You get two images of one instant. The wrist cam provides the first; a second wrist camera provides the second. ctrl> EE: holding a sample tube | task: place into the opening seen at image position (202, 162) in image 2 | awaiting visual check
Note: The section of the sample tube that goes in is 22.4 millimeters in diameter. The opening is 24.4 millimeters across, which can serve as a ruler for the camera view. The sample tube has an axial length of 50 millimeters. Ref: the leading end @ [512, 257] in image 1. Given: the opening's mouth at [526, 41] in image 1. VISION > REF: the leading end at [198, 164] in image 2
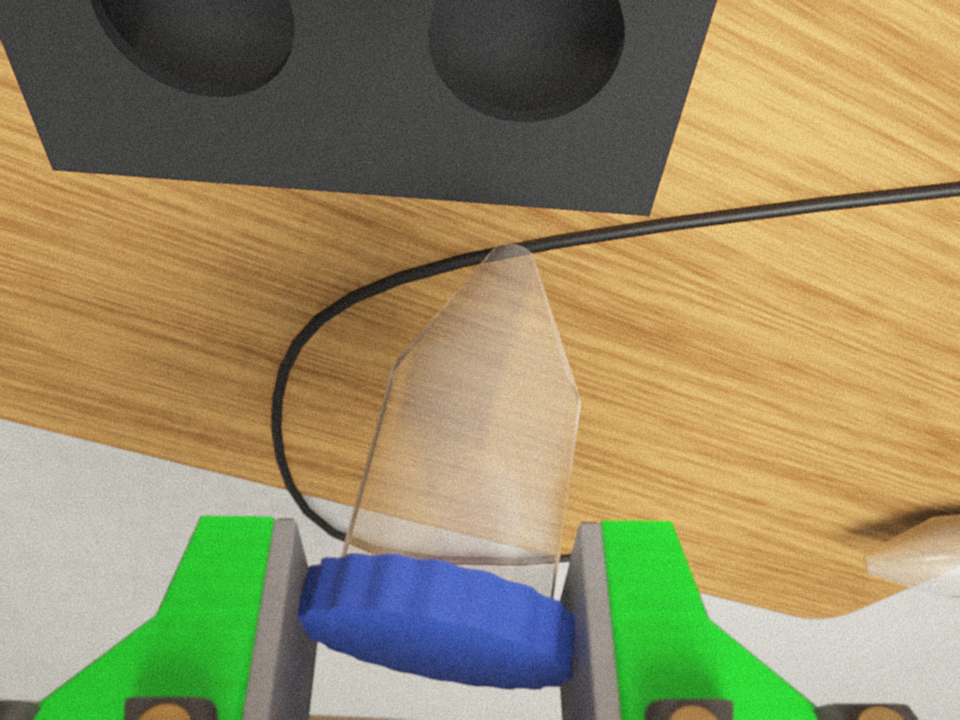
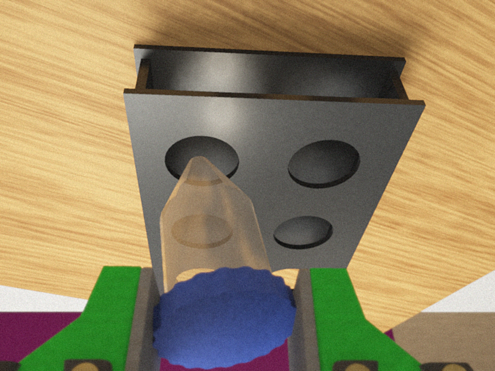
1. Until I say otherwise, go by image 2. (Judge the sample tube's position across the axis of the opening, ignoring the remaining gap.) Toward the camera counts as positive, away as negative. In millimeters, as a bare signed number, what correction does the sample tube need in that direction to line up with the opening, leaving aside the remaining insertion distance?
-19
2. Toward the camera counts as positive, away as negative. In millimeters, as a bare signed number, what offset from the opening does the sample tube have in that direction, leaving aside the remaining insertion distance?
19
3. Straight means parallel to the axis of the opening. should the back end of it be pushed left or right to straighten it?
left
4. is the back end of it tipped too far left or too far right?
right
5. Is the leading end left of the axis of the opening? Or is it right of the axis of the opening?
Left
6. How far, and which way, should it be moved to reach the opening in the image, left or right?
1 mm right
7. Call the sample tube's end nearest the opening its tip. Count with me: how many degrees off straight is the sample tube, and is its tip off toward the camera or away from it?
7 degrees, away from the camera.
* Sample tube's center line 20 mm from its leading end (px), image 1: [485, 392]
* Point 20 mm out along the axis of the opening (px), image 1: [527, 145]
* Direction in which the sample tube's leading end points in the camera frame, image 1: [0.18, -0.84, 0.51]
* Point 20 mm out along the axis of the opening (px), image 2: [200, 211]
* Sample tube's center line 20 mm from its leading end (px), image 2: [207, 218]
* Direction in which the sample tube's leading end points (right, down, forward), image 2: [-0.19, -0.67, 0.72]
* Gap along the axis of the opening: 18 mm
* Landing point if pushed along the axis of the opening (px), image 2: [200, 118]
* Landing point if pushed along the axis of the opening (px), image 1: [513, 163]
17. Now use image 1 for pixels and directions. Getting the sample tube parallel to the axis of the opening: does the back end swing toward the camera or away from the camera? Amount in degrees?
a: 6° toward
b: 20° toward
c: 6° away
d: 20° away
a
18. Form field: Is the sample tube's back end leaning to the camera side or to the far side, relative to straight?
The back end leans 6° to the far side.
